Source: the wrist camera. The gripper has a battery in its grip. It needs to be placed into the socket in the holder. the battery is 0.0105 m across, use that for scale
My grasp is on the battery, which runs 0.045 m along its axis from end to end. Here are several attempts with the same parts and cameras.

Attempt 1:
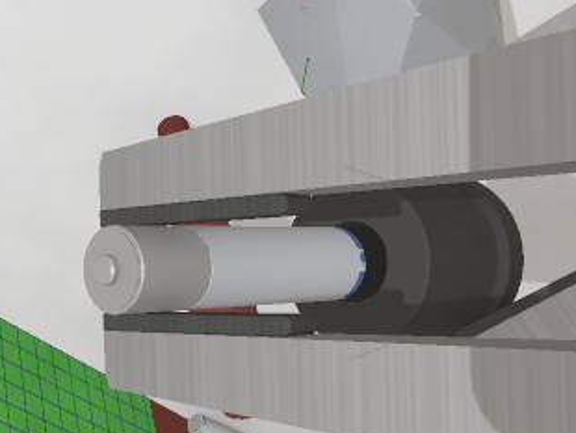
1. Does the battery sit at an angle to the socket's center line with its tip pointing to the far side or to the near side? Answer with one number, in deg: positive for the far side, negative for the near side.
0

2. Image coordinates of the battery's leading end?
(335,263)

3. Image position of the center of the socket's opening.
(351,261)

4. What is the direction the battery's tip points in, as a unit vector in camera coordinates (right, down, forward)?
[0.77, -0.02, 0.63]

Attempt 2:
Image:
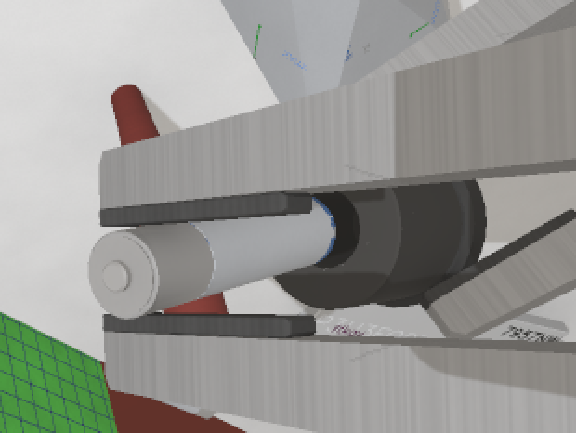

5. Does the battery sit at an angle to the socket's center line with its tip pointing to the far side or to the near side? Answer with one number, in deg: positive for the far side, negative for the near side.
+5

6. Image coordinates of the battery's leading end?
(304,229)

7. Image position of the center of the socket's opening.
(324,228)

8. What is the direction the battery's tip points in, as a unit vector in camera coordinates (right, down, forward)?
[0.67, -0.15, 0.73]

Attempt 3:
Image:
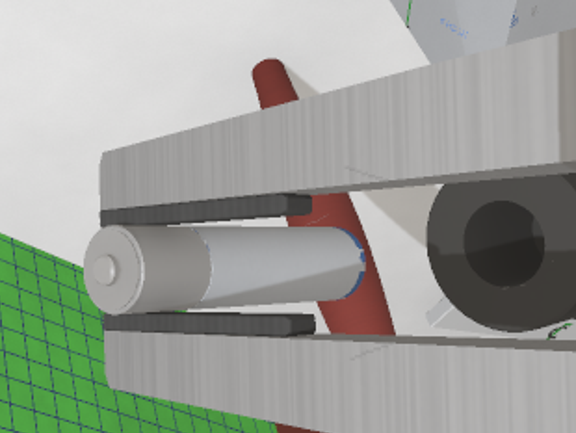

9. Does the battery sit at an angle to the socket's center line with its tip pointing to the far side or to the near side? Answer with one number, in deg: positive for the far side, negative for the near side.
+5

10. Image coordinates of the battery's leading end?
(335,263)

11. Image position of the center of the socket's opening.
(502,244)

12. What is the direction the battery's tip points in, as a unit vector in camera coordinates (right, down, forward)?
[0.77, -0.02, 0.63]

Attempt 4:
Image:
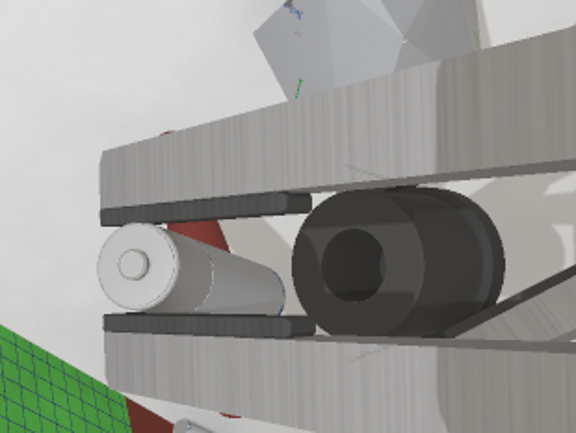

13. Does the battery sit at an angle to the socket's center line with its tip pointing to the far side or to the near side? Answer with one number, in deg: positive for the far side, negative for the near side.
+20

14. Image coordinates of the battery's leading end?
(252,297)

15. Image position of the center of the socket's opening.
(352,265)

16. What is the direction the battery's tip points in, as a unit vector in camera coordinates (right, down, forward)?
[0.48, 0.11, 0.87]

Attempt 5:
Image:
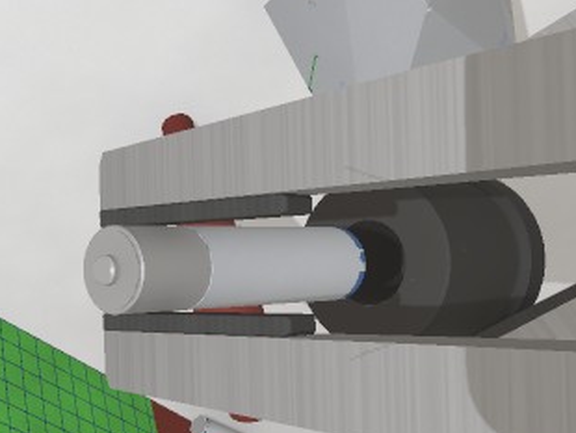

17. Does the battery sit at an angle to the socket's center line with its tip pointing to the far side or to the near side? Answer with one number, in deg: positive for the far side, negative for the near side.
0

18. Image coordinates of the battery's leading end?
(335,263)

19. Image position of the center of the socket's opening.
(367,262)

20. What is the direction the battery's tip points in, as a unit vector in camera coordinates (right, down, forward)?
[0.77, -0.02, 0.63]

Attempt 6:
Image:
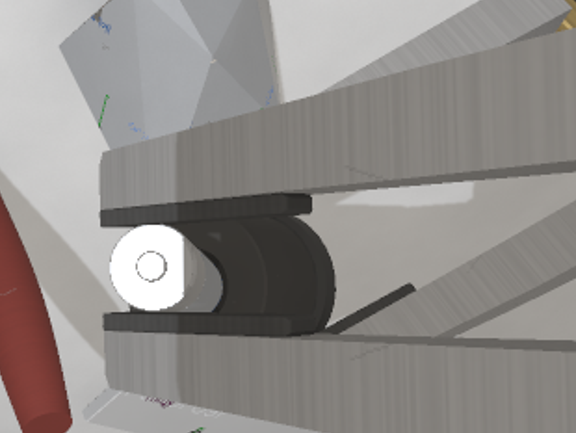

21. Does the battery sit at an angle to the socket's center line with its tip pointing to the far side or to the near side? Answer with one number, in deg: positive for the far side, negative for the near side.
+23

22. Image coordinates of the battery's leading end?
(189,287)

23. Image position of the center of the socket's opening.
(192,286)

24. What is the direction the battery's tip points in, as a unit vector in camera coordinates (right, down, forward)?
[0.23, 0.07, 0.97]

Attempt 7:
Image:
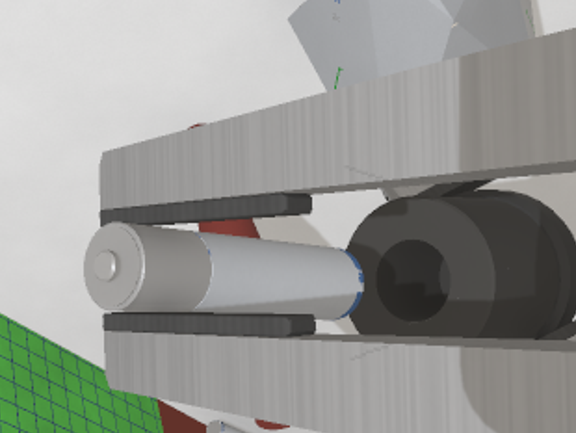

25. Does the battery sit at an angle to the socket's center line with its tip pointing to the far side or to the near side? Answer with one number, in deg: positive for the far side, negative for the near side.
+1

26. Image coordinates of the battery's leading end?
(333,284)

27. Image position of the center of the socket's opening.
(412,280)

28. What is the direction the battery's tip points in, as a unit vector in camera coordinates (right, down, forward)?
[0.77, 0.06, 0.64]

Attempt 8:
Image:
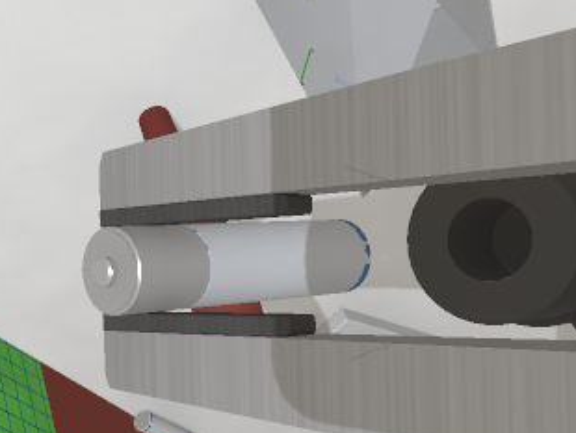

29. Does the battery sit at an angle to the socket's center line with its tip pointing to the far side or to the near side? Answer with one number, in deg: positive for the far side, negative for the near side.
-9

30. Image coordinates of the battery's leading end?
(341,256)

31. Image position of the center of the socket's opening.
(488,239)

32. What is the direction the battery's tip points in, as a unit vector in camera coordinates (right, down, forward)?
[0.79, -0.05, 0.61]
